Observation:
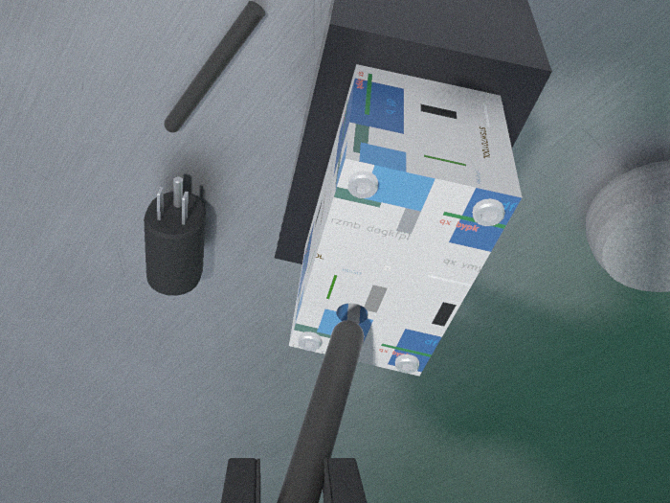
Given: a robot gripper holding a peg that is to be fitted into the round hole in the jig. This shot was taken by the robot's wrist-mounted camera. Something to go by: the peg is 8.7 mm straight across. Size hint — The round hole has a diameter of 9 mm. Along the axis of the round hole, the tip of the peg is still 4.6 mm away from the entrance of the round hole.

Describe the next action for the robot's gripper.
Tilt the peg's rear end 9° right, pivoting on its leading end. Shift the peg 0.7 mm to the far side. Then push it straight in.
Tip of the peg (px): (351, 324)
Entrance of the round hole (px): (352, 313)
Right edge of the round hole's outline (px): (368, 315)
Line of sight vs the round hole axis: 49°
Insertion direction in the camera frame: [0.17, -0.67, 0.72]
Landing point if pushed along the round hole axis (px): (352, 312)
